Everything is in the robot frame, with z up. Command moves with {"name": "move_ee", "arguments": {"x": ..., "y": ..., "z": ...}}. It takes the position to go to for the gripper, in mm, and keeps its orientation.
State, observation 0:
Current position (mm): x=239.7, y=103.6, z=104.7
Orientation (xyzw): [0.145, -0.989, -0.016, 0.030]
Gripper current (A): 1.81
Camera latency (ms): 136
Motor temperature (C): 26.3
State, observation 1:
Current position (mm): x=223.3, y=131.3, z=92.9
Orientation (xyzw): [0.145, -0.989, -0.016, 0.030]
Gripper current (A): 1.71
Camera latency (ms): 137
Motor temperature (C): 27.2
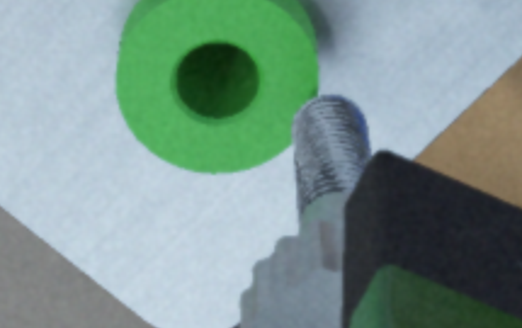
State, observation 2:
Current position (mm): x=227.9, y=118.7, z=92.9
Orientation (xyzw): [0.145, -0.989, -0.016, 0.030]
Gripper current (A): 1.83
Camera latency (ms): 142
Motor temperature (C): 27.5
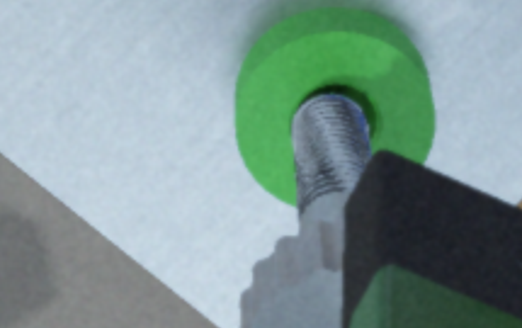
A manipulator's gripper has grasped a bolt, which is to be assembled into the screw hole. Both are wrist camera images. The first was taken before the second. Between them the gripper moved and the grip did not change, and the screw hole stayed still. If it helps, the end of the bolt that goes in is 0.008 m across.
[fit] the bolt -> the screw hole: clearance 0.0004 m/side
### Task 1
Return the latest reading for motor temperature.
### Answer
27.5 C

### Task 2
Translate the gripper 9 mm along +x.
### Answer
{"name": "move_ee", "arguments": {"x": 236.9, "y": 118.7, "z": 92.9}}

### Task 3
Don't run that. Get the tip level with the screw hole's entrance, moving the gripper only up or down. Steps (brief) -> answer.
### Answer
Now at x=227.9, y=118.7, z=92.9
Move by x=0.0, y=0.0, z=-4.5
x: 227.9 + 0.0 = 227.9
y: 118.7 + 0.0 = 118.7
z: 92.9 - 4.5 = 88.4
Answer: {"name": "move_ee", "arguments": {"x": 227.9, "y": 118.7, "z": 88.4}}

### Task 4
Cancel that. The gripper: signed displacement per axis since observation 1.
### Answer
x=4.6, y=-12.6, z=0.0
